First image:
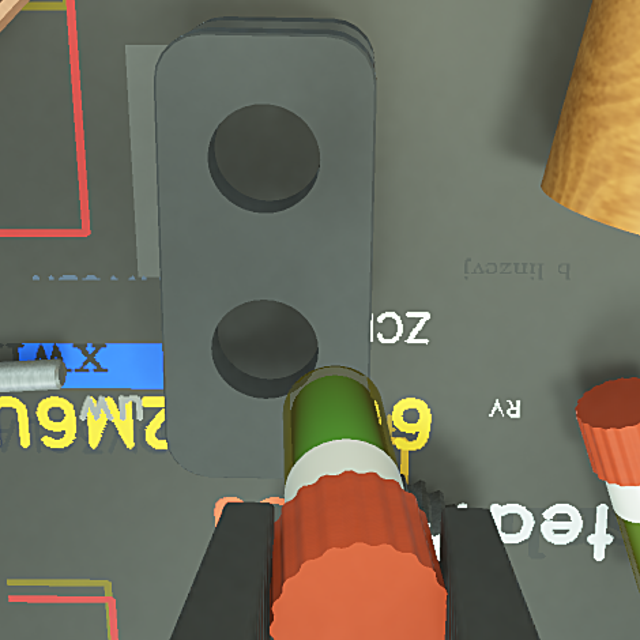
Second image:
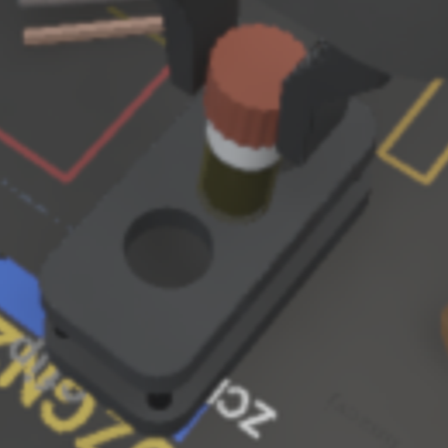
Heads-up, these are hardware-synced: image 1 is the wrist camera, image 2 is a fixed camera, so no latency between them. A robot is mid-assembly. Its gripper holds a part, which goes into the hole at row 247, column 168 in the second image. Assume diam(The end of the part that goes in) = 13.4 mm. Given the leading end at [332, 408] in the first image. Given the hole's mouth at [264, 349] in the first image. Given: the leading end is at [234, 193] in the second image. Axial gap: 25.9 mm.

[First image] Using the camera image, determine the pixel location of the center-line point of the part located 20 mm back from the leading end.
[343, 493]
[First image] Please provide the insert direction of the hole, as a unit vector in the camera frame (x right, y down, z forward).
[0.01, -0.23, 0.97]
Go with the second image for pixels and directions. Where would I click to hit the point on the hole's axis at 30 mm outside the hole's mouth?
[168, 159]
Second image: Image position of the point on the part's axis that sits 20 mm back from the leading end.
[246, 134]
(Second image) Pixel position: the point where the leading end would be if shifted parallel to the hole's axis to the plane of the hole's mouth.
[231, 268]
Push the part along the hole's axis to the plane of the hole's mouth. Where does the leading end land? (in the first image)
[337, 328]
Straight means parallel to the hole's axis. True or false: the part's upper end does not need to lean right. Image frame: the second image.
true
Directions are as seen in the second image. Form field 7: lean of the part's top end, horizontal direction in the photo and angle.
Right, 5°
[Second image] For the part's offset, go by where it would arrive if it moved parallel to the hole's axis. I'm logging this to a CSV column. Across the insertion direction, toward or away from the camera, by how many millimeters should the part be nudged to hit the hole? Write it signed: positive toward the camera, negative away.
-3.7
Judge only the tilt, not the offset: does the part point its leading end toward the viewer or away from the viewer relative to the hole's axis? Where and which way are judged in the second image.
away
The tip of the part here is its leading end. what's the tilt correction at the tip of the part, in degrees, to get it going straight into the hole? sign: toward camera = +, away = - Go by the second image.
+2°
